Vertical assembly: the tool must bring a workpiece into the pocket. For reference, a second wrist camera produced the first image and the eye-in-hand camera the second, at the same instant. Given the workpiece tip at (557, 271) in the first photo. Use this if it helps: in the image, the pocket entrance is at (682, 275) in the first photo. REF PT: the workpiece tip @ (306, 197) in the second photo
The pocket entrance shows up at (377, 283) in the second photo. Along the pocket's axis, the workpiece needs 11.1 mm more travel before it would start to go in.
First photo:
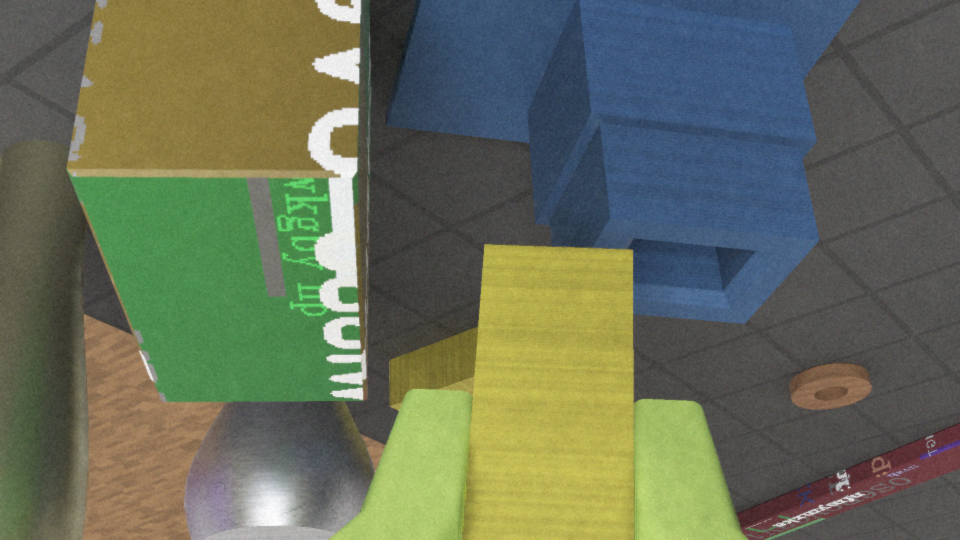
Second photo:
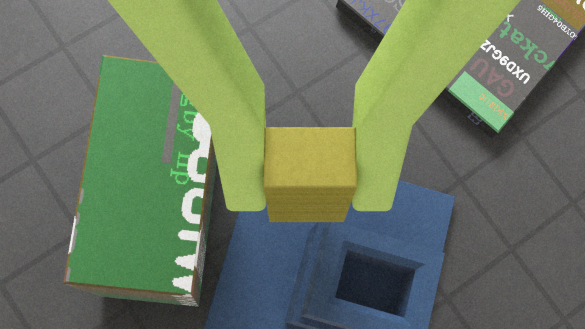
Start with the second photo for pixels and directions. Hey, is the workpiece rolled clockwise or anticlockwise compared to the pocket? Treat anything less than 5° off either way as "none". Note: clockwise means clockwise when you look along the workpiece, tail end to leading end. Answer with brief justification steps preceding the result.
Across its leading end, its midline runs from (269, 197) to (343, 197)
Matched to the pocket, that would run from (271, 188) to (342, 207)
So it's rolled about 15° anticlockwise
Final answer: Anticlockwise

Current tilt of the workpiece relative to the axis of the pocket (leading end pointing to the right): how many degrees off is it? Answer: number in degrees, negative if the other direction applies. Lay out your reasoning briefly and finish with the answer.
Leading end at (306, 197)
30 mm back along its center line: (308, 170)
If it were straight, that would be at (322, 173)
The difference has a component of 13.1 px to the left
At about 4.35 px/mm, that's 13.1 / 4.35 = 3.0 mm
Its tail end leans asin(3.0 / 30) = 6° that way, so its leading end points to the right
Final answer: 6

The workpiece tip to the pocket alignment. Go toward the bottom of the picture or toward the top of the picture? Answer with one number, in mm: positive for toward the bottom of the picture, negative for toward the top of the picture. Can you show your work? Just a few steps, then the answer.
Leading end at (306, 197), pocket at (377, 283)
Gap along the axis ≈ 11.1 mm
Pushed straight in, it lands at (301, 204)
Its miss has a component of 77.1 px toward the top of the picture
Scale that way ≈ 3.56 px/mm
Offset = 77.1 / 3.56 = 21.7 mm
Final answer: 21.7

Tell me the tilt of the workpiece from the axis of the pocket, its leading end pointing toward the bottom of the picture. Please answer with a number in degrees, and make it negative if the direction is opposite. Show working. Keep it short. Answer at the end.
Leading end at (306, 197)
30 mm back along its center line: (308, 170)
If it were straight, that would be at (322, 173)
The difference has a component of 3.2 px toward the top of the picture
At about 4.28 px/mm, that's 3.2 / 4.28 = 0.7 mm
Its tail end leans asin(0.7 / 30) = 1° that way, so its leading end points toward the bottom of the picture
Final answer: 1
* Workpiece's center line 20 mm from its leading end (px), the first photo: (552, 403)
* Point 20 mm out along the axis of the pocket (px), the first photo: (699, 390)
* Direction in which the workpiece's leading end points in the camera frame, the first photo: [0.07, -0.84, 0.53]
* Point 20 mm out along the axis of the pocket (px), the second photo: (394, 277)
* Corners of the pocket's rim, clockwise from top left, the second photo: (348, 248), (417, 269), (406, 317), (336, 297)
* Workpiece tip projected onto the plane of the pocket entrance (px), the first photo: (551, 204)
